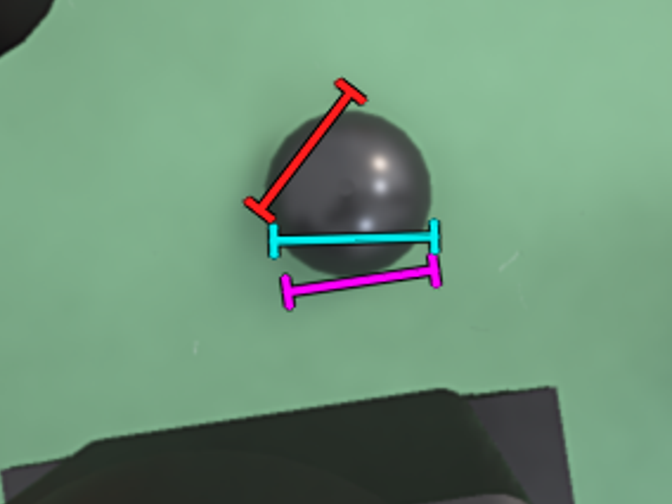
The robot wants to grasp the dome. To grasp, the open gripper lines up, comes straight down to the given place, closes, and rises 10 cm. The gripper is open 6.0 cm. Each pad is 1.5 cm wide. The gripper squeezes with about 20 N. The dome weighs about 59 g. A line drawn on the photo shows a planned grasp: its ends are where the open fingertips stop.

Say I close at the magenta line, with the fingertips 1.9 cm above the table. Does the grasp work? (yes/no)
no
